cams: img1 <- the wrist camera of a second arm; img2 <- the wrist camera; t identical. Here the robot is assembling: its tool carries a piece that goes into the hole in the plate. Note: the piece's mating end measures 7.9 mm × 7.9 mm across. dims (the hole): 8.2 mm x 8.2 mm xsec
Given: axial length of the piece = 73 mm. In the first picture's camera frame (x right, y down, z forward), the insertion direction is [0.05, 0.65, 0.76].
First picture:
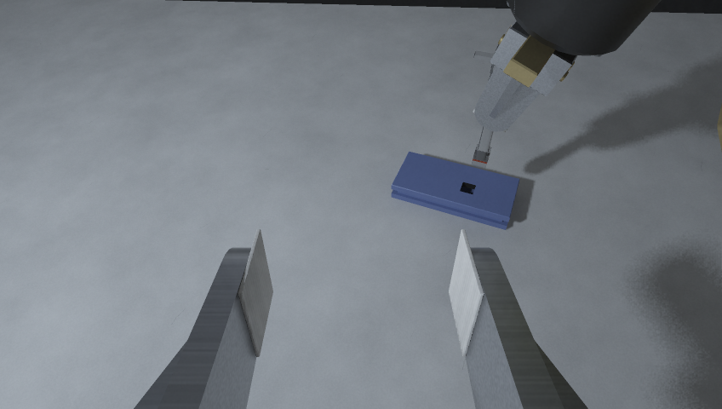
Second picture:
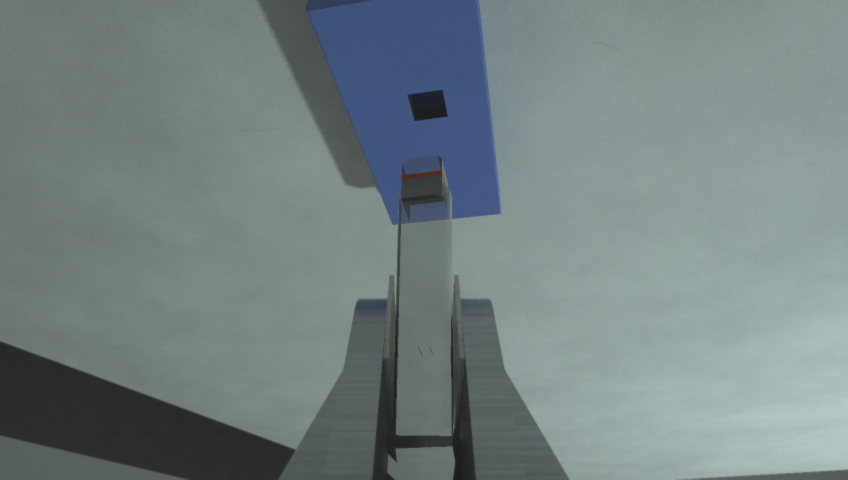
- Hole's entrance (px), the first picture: (467, 188)
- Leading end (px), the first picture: (479, 164)
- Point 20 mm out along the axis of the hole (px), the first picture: (472, 165)
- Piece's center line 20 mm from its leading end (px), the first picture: (486, 137)
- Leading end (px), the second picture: (425, 166)
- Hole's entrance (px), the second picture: (428, 105)
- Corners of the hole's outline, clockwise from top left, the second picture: (407, 94), (442, 89), (447, 116), (414, 121)
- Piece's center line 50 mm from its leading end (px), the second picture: (423, 412)
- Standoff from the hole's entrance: 22 mm
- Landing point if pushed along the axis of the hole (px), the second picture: (426, 93)
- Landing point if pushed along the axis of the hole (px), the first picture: (473, 190)
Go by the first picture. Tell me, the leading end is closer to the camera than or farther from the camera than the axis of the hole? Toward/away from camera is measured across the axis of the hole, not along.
Closer
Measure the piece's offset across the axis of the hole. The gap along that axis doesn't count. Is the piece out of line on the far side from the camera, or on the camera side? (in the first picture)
On the camera side, 1 mm.
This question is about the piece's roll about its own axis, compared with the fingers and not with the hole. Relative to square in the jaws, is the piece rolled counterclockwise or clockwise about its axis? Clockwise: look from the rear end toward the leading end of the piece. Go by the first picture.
Counterclockwise
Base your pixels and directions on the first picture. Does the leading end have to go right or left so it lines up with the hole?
Left
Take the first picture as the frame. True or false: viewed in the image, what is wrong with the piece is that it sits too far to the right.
True
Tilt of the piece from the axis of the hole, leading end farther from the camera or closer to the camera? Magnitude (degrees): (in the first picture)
Farther, 0.4°
